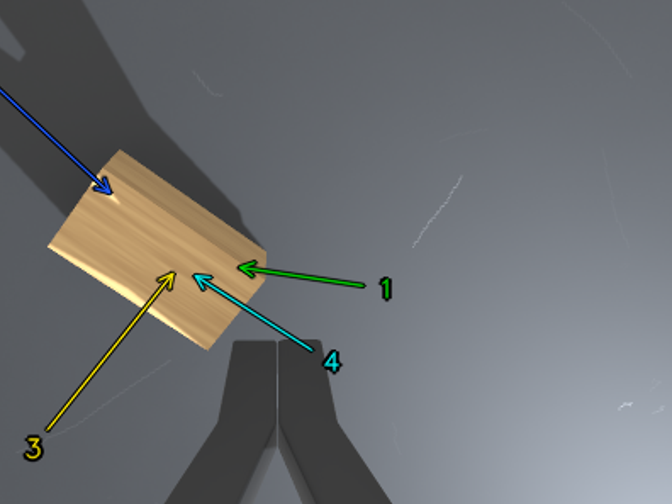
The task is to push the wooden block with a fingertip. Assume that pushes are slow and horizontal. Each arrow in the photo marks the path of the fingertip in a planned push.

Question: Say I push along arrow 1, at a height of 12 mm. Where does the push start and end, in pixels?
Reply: From [363, 285] to [240, 267]

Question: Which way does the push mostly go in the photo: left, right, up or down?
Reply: left

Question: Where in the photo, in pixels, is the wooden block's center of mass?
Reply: [163, 249]

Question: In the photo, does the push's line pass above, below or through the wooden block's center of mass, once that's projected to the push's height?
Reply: Through it

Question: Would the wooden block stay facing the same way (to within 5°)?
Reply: Yes.
